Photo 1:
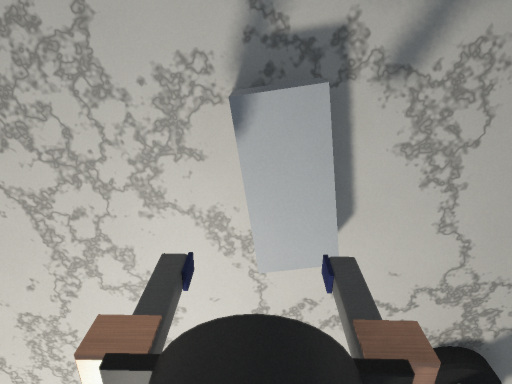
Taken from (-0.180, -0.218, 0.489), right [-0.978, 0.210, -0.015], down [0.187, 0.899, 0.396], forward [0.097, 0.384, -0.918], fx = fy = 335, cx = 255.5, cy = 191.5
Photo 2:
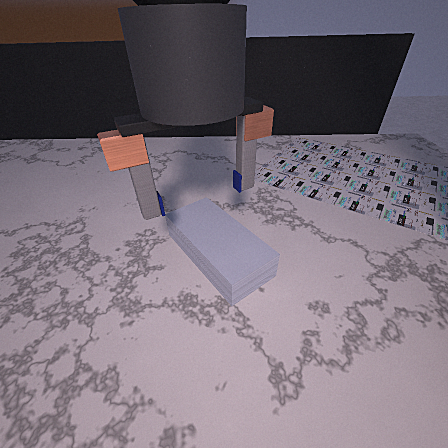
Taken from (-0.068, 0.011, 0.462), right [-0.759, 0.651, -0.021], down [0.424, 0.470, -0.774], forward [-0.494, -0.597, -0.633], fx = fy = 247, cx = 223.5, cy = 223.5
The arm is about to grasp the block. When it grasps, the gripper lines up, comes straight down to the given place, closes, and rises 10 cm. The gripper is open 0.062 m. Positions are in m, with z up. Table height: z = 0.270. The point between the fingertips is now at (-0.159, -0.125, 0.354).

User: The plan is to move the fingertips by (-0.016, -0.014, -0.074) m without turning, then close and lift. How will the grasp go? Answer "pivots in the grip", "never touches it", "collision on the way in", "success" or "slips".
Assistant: collision on the way in
